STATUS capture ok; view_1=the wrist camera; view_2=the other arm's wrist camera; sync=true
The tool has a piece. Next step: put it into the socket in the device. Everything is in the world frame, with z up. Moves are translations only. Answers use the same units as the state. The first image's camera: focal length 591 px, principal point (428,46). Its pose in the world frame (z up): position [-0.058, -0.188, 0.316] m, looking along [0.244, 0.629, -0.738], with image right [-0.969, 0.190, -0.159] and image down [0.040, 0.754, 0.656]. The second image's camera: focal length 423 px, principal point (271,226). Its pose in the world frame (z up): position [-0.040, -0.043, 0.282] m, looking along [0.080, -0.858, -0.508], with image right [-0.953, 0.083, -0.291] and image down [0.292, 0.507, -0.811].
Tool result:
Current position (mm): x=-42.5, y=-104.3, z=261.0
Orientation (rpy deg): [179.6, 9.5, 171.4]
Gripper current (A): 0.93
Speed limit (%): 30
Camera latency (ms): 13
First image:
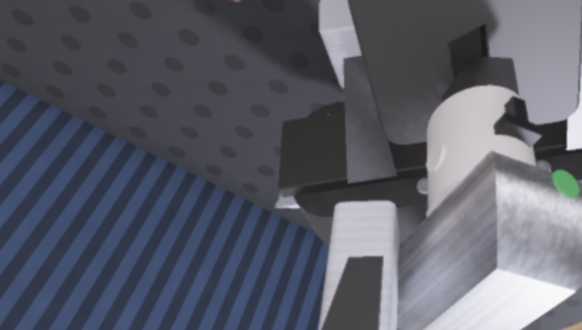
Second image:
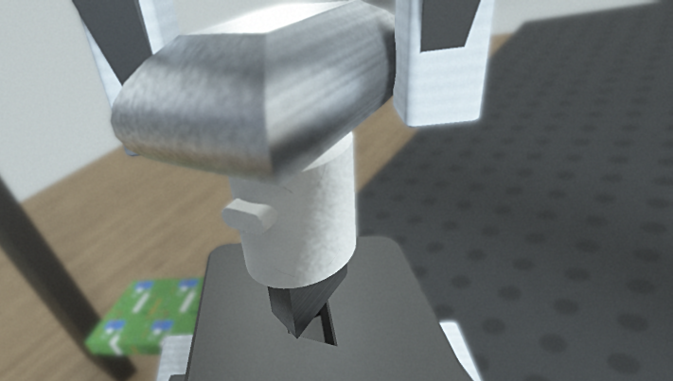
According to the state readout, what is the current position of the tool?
x=-42.5, y=-104.3, z=261.0

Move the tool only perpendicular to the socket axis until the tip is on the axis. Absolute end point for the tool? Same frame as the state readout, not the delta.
x=-42.8, y=-105.9, z=260.9

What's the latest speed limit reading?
30%
